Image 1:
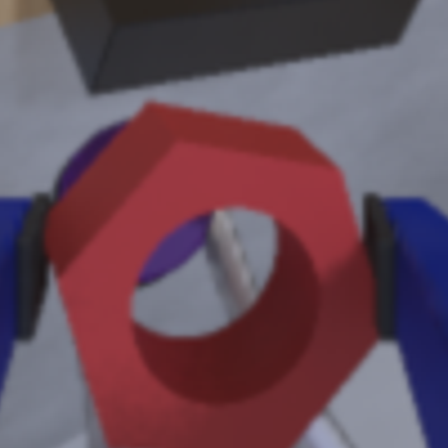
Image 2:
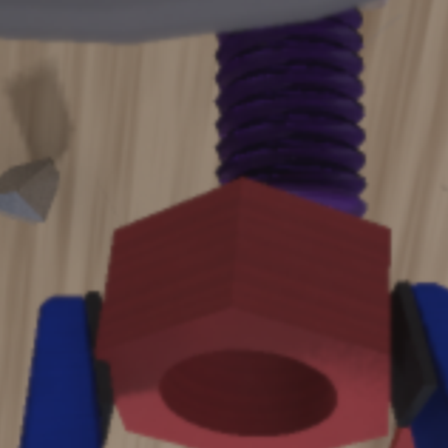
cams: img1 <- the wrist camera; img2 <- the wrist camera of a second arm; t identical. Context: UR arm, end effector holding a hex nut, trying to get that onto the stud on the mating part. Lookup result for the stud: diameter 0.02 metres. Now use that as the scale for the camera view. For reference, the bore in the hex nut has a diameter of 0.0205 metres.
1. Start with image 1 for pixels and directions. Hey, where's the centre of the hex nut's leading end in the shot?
(191, 248)
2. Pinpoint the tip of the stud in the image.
(137, 198)
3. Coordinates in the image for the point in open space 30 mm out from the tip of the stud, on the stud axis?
(147, 191)
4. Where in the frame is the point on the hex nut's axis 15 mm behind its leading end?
(222, 299)
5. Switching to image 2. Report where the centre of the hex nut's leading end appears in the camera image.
(257, 273)
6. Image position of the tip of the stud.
(291, 217)
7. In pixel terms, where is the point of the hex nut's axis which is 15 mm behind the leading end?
(249, 380)
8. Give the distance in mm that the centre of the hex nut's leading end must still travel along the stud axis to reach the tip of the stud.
9 mm
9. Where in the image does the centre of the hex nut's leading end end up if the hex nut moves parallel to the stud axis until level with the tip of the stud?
(256, 201)
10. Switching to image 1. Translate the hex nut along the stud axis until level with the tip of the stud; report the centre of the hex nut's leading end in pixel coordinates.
(186, 247)
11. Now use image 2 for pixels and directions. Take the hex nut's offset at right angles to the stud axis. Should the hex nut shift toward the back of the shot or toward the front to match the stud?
Toward the back
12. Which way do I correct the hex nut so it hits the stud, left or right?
right
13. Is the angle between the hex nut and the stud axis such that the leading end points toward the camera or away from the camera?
Away
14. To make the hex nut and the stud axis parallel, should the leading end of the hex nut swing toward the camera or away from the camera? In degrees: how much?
Toward, 21°
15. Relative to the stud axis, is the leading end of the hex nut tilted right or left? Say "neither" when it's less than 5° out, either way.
neither
